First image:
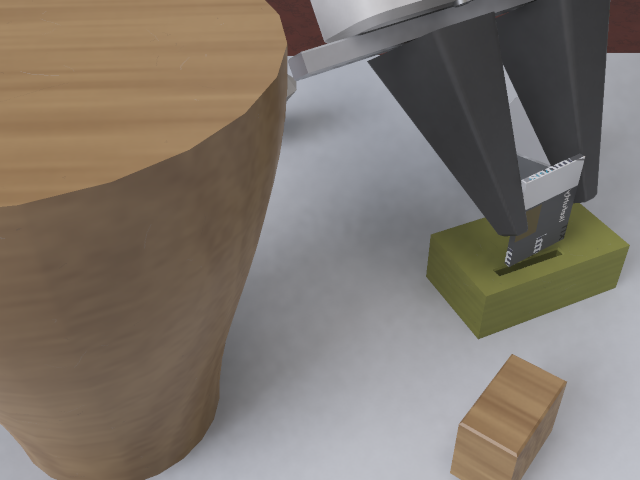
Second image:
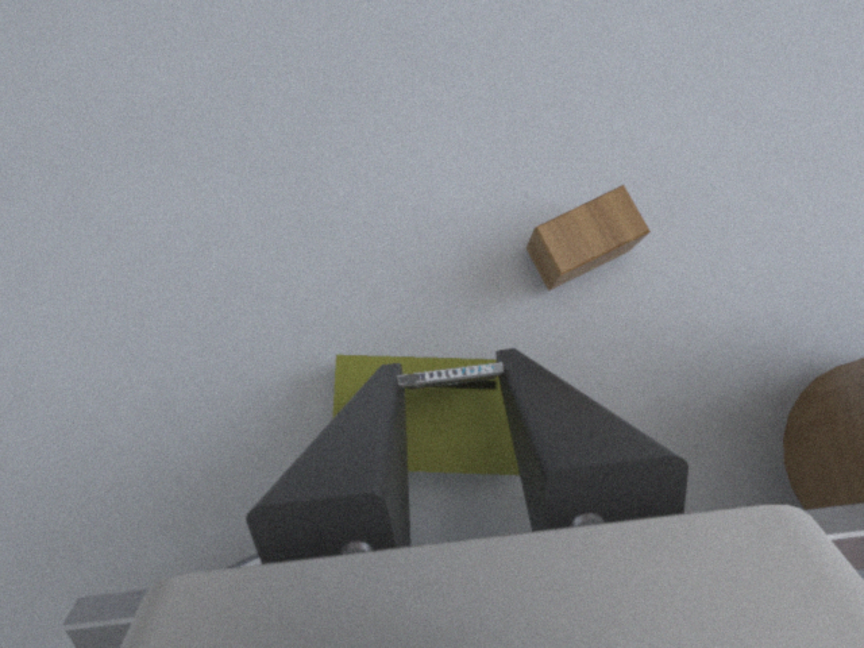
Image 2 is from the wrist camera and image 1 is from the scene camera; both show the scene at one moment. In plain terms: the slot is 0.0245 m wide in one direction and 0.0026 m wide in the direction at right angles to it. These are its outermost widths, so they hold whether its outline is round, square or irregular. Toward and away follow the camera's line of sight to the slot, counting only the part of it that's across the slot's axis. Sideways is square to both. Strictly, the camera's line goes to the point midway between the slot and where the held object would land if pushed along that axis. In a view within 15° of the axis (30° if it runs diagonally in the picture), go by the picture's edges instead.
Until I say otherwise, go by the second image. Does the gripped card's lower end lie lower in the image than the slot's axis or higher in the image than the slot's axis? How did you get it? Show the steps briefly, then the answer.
Lower end at (451, 380), slot at (453, 383)
Gap along the axis ≈ 4.6 mm
Pushed straight in, it lands at (451, 381)
Its miss has a component of 2.2 px toward the top of the picture
Scale that way ≈ 3.48 px/mm
Offset = 2.2 / 3.48 = 0.6 mm
So: higher

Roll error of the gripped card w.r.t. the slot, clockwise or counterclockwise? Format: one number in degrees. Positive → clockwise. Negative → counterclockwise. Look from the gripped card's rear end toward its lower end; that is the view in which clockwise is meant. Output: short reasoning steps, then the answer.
Across its lower end, its midline runs from (408, 386) to (493, 375)
Matched to the slot, that would run from (408, 379) to (494, 382)
So it's rolled about 9° counterclockwise
So: -9
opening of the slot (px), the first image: (529, 261)
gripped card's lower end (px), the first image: (534, 251)
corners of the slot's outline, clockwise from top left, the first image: (494, 270), (557, 248), (562, 253), (499, 275)
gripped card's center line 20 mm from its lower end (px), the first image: (546, 200)
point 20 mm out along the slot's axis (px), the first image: (540, 212)
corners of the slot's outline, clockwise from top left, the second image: (411, 377), (496, 380), (496, 389), (411, 386)
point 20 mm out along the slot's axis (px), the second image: (453, 380)
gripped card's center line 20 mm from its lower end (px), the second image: (450, 376)
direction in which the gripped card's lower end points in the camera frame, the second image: [0.04, 0.15, 0.99]
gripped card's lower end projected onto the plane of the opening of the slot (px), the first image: (532, 262)

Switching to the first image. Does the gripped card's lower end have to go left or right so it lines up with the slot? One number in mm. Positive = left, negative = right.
0.9
